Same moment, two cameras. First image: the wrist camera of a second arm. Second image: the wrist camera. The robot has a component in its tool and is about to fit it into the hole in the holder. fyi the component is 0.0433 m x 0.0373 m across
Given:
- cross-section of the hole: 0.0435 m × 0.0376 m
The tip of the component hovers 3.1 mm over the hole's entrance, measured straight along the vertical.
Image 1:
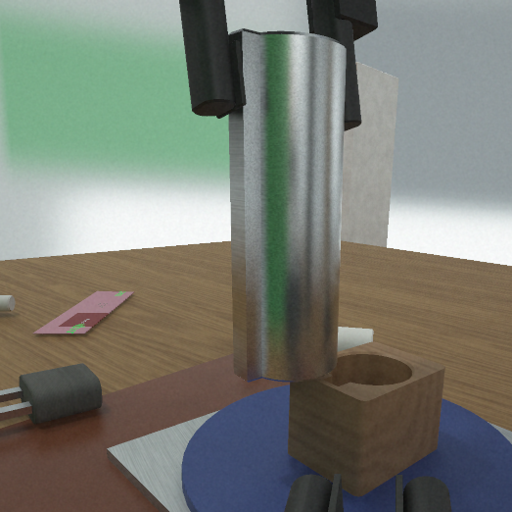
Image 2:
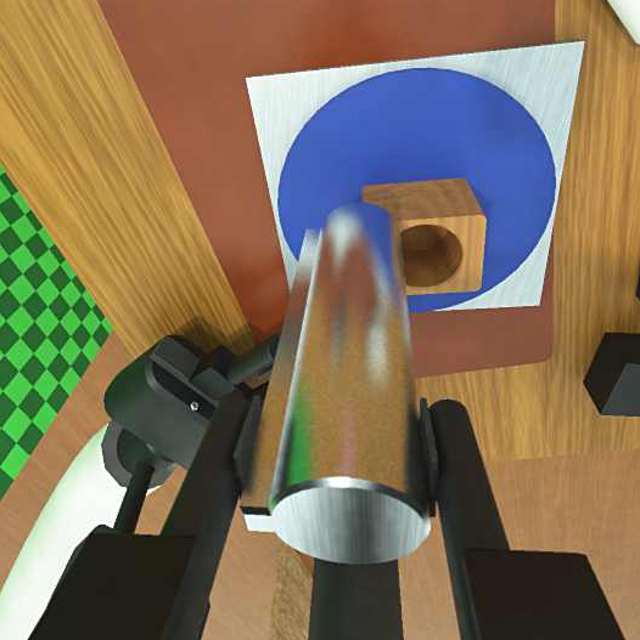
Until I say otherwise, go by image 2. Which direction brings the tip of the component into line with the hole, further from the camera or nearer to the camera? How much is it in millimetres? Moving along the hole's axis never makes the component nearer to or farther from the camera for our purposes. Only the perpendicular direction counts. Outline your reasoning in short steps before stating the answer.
Image 2: tip at (359, 236), hole at (423, 258)
Image 1: tip at (292, 364), hole at (369, 366)
Let g be the gap along the axis, d the offset away from image 2's camera, and s the offset to the right in image 2
s ≈ -28.6 mm
In image 2 it looks -16.1 mm out along the axis: 0.59 g + 0.8 d + 0.09 s = -16.1
In image 1 it looks -1.3 mm out along the axis: 0.93 g - 0.21 d + 0.29 s = -1.3
Solving: g = 3.2 mm, d = -19.2 mm
Final answer: further, 19.2 mm

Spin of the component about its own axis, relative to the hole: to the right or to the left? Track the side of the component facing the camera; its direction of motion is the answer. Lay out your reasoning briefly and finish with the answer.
Across its tip, its midline runs from (316, 236) to (404, 236)
Matched to the hole, that would run from (316, 238) to (404, 233)
So it's rolled about 3° to the right
Final answer: right

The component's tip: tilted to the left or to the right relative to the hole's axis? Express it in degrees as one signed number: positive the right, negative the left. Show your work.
Tip at (359, 236)
50 mm back along its center line: (356, 308)
If it were straight, that would be at (360, 308)
The difference has a component of 4.2 px to the left
At about 2.7 px/mm, that's 4.2 / 2.7 = 1.6 mm
Its tail end leans asin(1.6 / 50) = 2° that way, so its tip points to the right
Final answer: 2

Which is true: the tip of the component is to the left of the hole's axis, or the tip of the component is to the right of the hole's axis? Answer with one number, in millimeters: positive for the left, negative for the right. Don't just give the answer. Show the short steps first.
Tip at (359, 236), hole at (423, 258)
Gap along the axis ≈ 3.1 mm
Pushed straight in, it lands at (359, 232)
Its miss has a component of 60.2 px to the left
Scale that way ≈ 2.11 px/mm
Offset = 60.2 / 2.11 = 28.5 mm
Final answer: 28.5
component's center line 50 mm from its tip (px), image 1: (293, 245)
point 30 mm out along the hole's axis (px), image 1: (374, 300)
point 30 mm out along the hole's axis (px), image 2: (433, 299)
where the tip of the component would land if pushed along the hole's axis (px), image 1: (292, 371)

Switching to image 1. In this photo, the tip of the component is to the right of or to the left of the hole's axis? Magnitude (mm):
left, 33.2 mm

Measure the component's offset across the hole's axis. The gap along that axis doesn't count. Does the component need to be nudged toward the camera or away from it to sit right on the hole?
Away from it
